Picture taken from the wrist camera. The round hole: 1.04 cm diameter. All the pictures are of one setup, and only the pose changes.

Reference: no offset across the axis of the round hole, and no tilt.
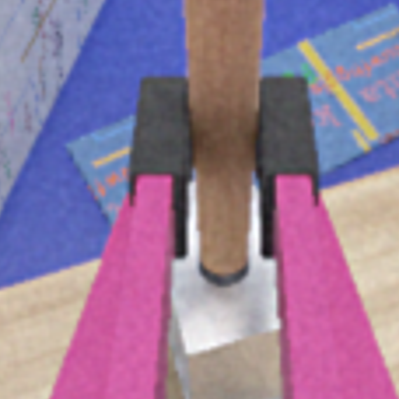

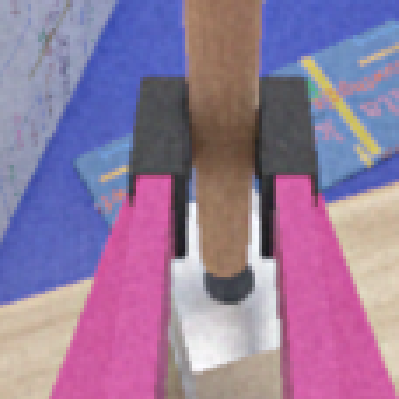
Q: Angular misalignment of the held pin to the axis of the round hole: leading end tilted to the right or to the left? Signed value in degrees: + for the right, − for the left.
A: 0

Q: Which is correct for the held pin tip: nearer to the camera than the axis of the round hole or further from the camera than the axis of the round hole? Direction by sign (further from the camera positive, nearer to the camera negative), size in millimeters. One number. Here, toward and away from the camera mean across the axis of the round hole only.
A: 1

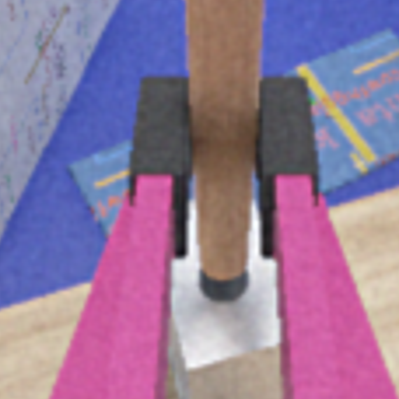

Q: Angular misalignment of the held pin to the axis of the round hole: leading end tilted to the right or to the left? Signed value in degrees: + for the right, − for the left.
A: 0

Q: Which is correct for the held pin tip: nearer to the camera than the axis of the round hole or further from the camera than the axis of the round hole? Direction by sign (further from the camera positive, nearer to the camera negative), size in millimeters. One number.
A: 0
